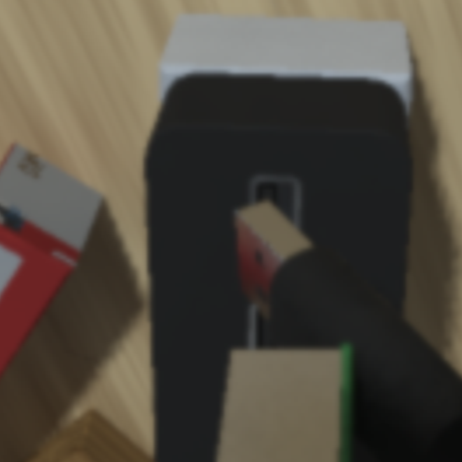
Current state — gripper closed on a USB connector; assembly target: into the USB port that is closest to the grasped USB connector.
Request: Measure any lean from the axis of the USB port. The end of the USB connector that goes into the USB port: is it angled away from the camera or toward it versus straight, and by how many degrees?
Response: Toward the camera, 6°
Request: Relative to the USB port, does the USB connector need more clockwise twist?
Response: Yes.
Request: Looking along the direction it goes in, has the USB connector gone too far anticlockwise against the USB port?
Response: Yes
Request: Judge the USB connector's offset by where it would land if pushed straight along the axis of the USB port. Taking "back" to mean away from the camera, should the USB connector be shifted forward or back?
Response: back
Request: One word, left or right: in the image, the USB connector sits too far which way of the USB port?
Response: left
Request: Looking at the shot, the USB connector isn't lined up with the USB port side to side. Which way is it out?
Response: Left
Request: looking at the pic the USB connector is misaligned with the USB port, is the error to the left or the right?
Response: to the left
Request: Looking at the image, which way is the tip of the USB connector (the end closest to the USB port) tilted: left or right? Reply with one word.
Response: left
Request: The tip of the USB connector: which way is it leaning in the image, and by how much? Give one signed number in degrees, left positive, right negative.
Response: 33°
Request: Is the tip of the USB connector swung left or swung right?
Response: It's swung left.
